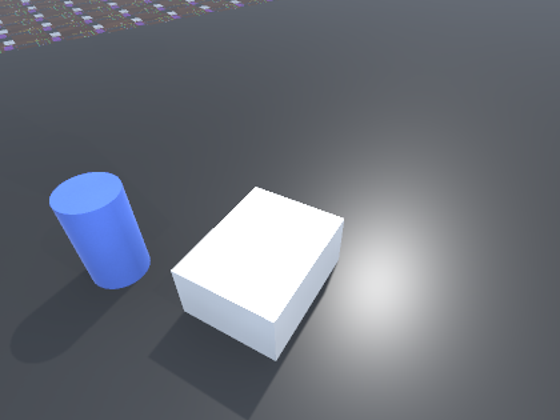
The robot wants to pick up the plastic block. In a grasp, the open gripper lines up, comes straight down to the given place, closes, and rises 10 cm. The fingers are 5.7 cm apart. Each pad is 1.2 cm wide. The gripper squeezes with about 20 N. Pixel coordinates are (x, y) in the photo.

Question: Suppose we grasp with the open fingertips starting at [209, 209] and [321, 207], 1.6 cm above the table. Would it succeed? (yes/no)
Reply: no
